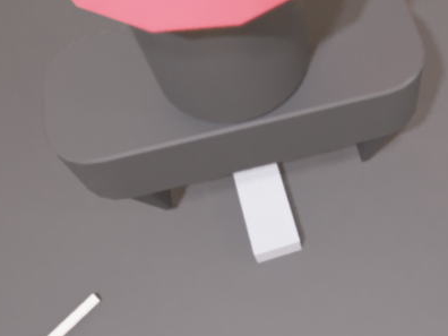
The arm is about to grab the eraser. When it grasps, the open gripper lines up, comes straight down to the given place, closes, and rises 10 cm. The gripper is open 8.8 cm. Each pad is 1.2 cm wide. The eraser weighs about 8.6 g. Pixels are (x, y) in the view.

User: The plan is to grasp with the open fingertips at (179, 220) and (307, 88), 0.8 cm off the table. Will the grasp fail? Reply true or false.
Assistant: true
